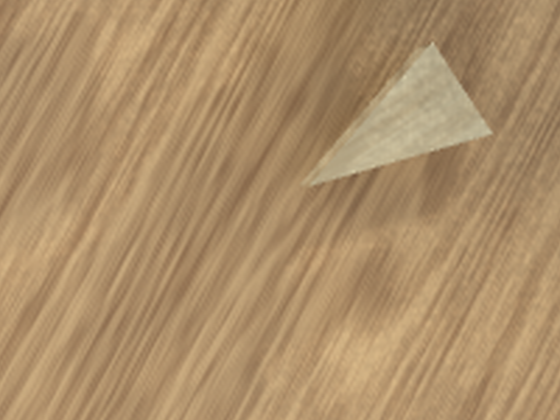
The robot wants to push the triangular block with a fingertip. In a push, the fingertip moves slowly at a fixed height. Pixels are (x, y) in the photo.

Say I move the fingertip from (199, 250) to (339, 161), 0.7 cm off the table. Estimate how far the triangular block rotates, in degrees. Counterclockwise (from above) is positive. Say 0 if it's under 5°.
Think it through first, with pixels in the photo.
In the photo, it goes mostly right.
The center of mass is at (403, 122).
The push's line passes through the center of mass.
Pushing right, through the center of mass, slides it with almost no turn.
Answer: 0
